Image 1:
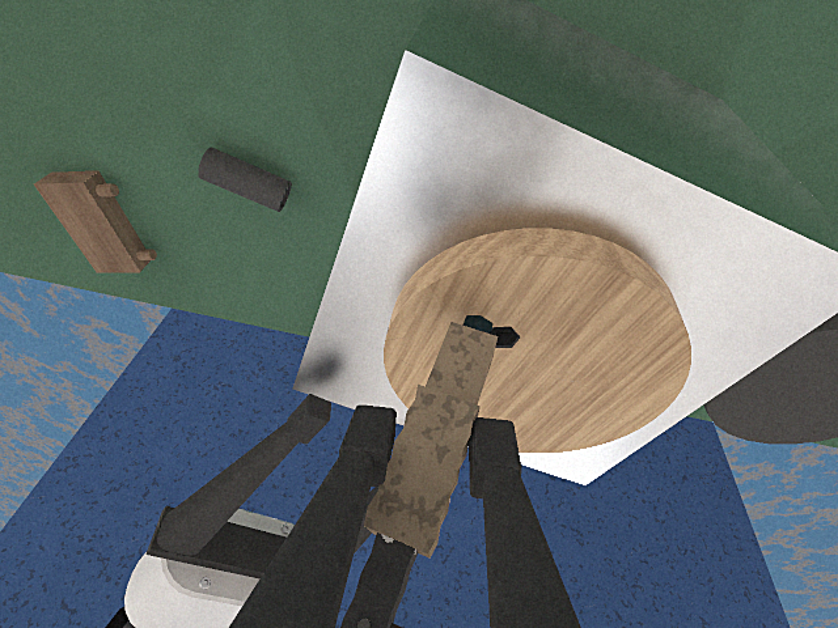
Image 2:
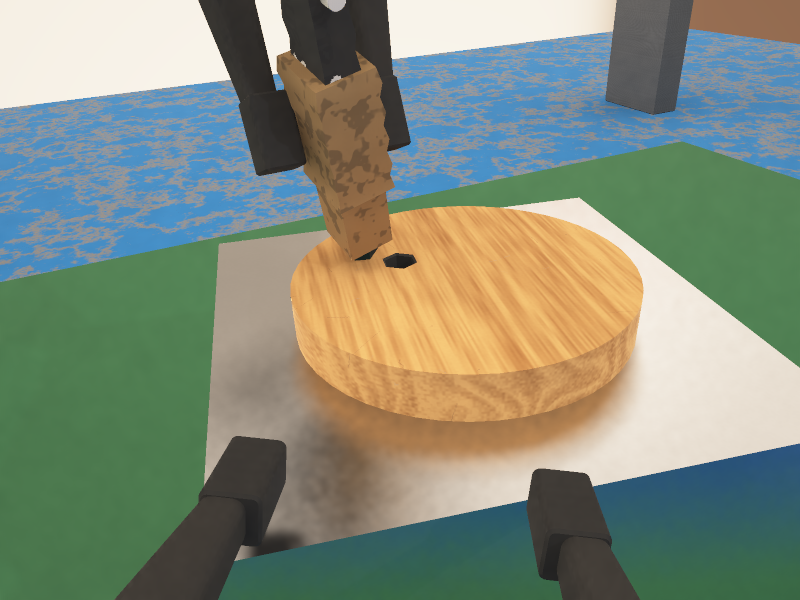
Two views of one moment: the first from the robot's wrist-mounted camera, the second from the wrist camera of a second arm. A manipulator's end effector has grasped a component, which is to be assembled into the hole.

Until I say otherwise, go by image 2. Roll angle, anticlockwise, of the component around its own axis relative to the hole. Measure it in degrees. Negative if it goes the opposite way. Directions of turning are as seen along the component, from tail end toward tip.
19
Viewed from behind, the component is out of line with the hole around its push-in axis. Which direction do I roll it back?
Clockwise
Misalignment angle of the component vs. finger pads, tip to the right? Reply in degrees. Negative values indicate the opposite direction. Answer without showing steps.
15
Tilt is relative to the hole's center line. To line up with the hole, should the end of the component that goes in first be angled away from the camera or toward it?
toward
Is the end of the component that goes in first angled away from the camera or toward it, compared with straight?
away
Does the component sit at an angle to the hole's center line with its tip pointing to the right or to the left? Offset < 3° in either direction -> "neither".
Right
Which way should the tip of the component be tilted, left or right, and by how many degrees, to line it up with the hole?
Left, 4 degrees
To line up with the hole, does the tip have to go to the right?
Yes
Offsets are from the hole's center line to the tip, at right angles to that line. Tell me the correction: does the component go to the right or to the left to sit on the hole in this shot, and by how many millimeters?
To the right, 9.9 millimeters
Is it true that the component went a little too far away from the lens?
Yes
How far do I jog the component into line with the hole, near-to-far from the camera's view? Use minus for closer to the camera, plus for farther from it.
-2.8 mm
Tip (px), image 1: (479, 322)
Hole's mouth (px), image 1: (502, 337)
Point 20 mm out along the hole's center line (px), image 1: (502, 395)
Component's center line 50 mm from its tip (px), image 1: (410, 511)
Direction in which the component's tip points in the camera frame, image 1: [0.35, -0.80, 0.48]
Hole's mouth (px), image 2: (399, 260)
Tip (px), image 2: (362, 250)
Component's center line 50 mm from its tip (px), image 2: (330, 89)
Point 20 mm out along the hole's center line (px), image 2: (396, 190)
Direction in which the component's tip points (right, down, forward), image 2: [0.09, 0.62, 0.78]
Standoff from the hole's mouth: 2.4 mm
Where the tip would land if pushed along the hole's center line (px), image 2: (363, 258)
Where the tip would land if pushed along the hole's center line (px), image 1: (479, 316)
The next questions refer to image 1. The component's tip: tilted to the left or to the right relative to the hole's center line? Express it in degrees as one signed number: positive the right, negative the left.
15
